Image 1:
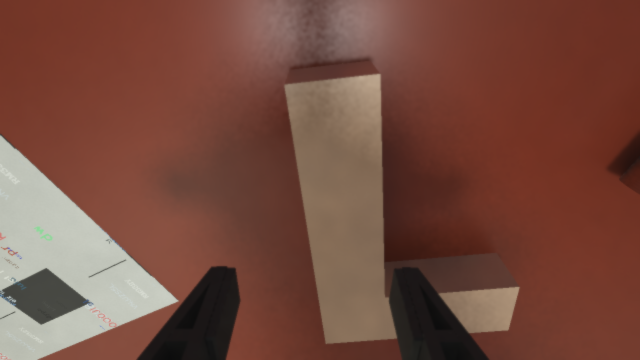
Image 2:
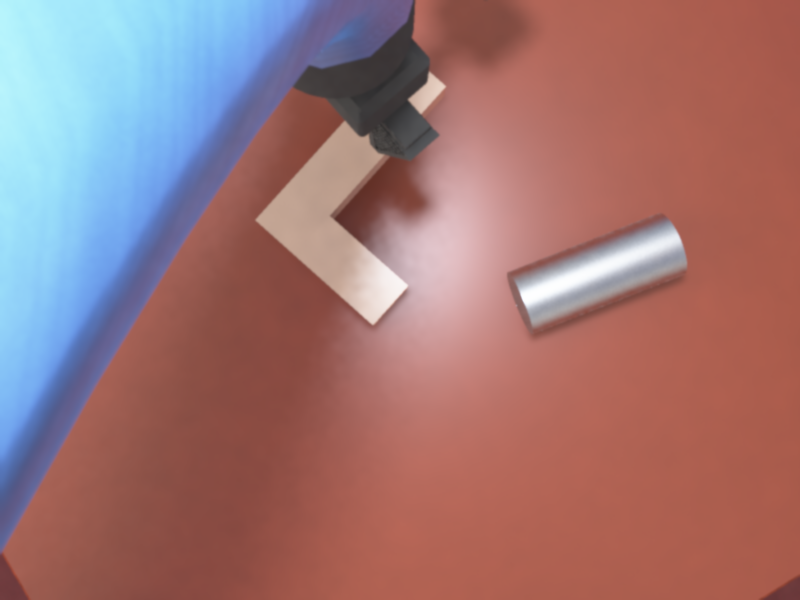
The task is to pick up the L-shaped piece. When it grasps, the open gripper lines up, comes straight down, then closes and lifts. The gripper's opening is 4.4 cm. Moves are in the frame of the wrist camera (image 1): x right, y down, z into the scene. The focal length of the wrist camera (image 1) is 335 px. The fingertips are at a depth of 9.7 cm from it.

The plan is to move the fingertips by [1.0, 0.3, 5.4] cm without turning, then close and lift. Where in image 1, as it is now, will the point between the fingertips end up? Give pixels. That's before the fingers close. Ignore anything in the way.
[339, 254]

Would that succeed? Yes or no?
Yes

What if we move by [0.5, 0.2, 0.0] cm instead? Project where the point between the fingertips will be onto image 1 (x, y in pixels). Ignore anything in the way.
[332, 291]
